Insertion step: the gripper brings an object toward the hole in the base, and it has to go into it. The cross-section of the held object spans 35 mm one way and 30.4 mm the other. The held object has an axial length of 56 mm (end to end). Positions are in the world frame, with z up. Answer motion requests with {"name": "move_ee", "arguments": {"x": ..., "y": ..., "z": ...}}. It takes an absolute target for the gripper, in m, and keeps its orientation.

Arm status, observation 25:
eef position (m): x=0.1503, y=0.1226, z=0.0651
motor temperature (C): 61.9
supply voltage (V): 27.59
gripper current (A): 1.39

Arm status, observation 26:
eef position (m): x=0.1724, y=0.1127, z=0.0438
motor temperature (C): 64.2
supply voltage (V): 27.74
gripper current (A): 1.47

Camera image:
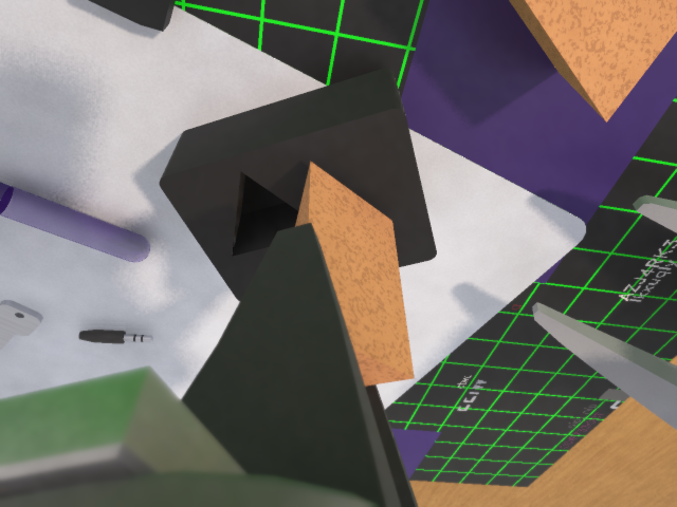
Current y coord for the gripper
0.1127

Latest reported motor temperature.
64.2 C

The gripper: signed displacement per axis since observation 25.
x=0.0221, y=-0.0099, z=-0.0213

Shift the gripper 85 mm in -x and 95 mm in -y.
{"name": "move_ee", "arguments": {"x": 0.0874, "y": 0.0177, "z": 0.0438}}
